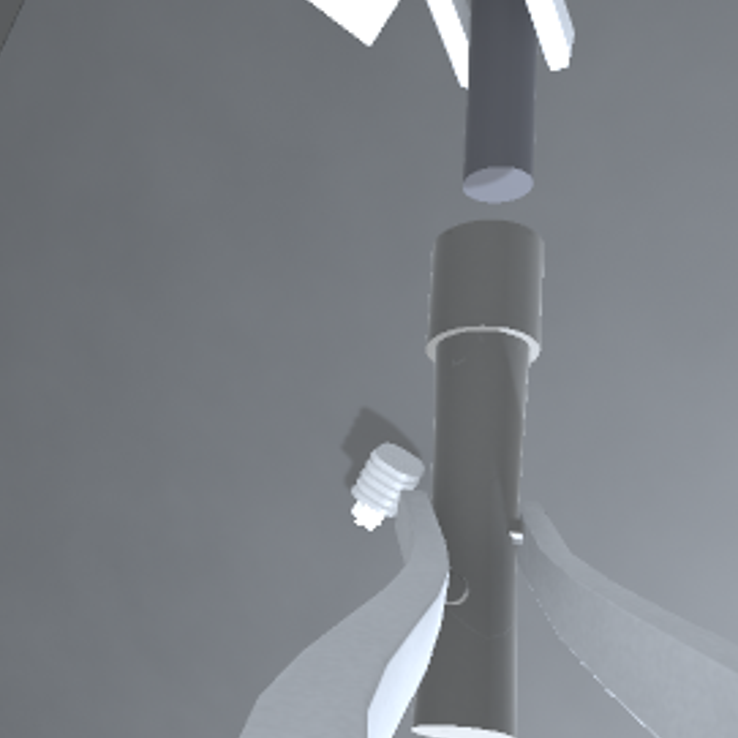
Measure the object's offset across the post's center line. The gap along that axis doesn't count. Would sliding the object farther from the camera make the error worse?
No

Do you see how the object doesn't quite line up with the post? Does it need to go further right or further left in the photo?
It needs to go further right.

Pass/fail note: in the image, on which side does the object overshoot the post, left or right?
Left

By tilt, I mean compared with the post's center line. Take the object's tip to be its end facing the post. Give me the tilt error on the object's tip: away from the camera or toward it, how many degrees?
Away from the camera, 2°
